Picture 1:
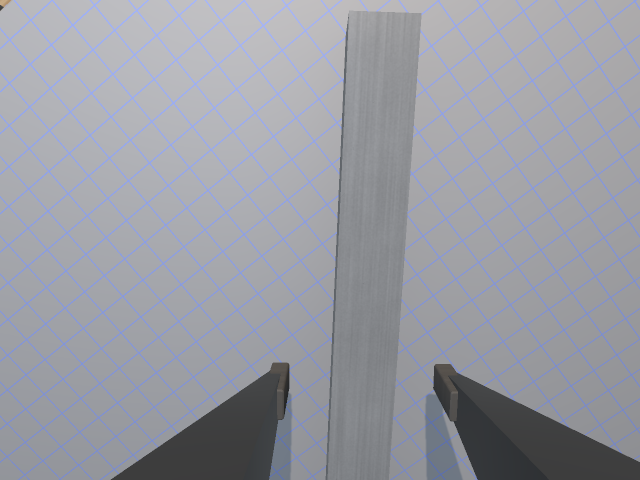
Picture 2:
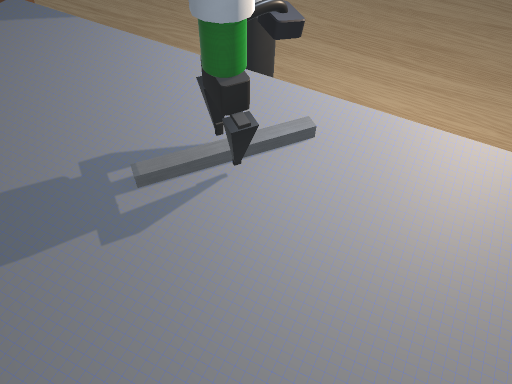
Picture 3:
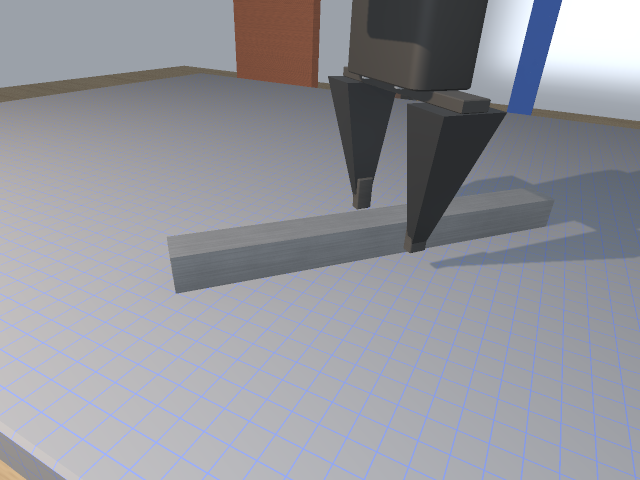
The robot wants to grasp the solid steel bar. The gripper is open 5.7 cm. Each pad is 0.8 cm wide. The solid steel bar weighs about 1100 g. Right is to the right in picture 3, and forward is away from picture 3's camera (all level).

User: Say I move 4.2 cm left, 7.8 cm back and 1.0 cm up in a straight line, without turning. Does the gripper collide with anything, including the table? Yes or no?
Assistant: Yes
